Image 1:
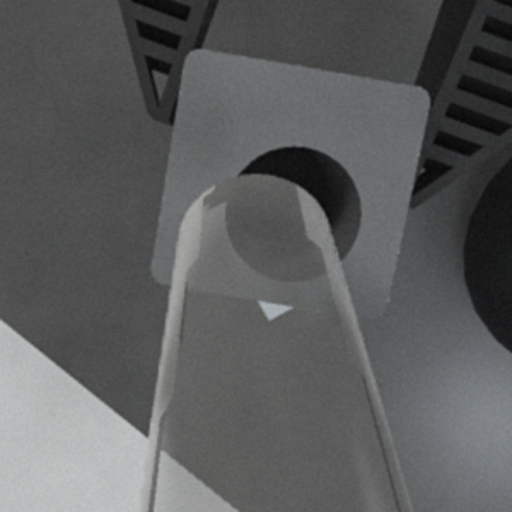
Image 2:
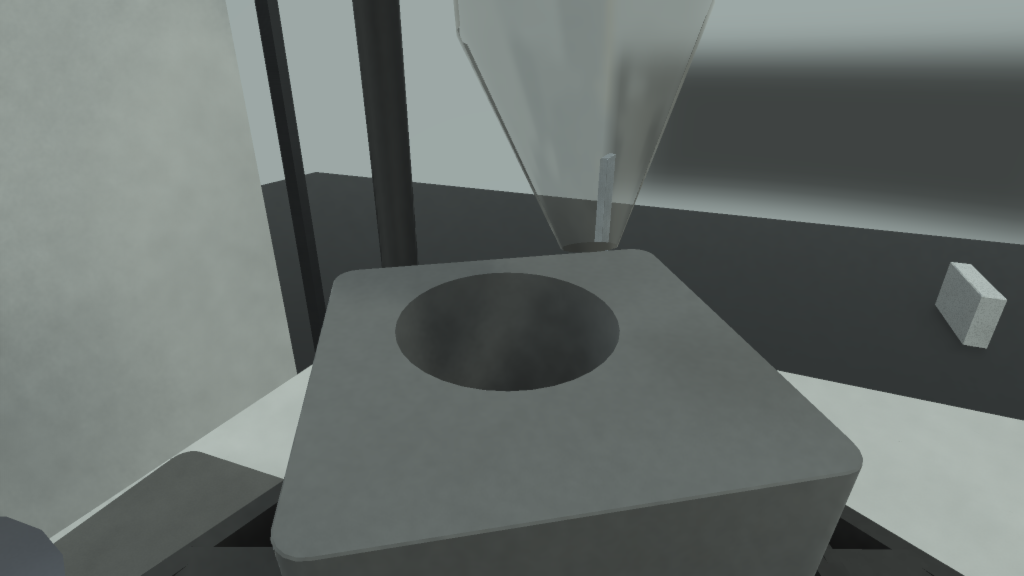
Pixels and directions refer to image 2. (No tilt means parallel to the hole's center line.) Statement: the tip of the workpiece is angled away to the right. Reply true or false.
true

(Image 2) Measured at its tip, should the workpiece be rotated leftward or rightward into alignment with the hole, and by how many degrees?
Leftward, 5°

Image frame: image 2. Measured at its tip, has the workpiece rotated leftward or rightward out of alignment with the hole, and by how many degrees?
Rightward, 5°

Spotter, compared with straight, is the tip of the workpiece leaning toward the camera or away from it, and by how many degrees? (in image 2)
Toward the camera, 13°

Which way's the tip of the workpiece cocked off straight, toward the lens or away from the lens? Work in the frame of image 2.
Toward

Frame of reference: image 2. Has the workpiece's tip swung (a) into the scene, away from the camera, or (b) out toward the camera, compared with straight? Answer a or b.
b

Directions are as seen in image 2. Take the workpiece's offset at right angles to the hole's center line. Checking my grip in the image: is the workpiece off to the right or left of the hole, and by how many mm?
Right, 8 mm

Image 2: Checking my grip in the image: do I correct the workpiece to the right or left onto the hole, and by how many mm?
Left, 8 mm

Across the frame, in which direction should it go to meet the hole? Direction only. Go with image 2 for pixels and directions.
left
